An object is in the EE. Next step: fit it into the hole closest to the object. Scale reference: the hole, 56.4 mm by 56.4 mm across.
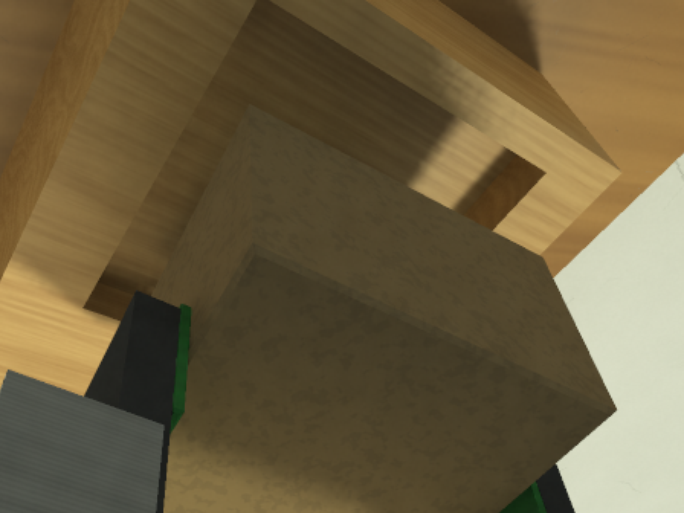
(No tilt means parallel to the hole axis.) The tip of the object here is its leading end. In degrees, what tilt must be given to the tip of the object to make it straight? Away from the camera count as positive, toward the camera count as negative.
-8°

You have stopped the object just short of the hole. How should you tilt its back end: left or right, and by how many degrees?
Right, 7°

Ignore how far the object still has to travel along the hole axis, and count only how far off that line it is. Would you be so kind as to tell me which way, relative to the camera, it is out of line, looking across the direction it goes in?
Away from the camera

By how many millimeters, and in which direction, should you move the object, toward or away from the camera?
4.1 mm toward the camera

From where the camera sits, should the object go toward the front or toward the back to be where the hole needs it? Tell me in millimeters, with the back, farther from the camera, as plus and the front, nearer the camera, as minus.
-4.1 mm

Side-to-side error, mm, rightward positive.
-2.8 mm

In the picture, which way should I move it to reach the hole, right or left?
right

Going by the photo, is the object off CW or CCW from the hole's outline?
It's off 4° CCW.
